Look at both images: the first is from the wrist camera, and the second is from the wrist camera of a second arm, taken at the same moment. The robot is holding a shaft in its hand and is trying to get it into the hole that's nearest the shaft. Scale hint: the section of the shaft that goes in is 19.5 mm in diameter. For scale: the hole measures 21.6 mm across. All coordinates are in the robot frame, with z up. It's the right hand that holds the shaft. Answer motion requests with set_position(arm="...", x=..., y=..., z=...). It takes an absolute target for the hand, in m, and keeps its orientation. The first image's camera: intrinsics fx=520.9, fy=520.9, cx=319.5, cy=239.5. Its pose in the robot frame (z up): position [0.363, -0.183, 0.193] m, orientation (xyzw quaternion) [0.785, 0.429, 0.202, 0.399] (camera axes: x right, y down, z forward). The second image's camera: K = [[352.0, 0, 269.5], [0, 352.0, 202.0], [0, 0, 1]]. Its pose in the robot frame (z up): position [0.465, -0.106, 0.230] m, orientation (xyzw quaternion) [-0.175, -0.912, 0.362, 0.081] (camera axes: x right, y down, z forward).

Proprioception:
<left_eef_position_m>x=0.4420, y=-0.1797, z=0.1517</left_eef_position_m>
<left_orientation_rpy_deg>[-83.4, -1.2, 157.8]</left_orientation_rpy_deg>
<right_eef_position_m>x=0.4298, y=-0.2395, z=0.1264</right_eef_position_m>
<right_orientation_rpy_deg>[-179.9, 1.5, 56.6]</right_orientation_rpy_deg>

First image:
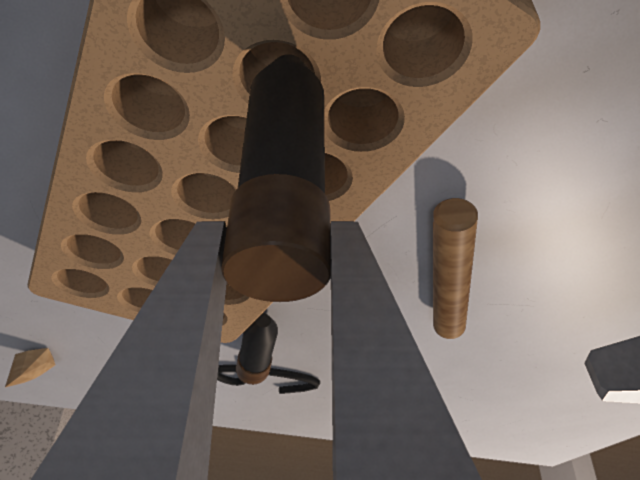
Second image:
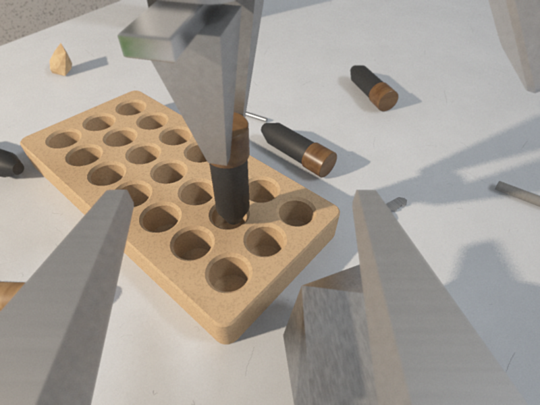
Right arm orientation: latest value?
[-179.9, 1.5, 56.6]
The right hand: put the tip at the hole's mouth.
set_position(arm="right", x=0.4312, y=-0.2447, z=0.1261)
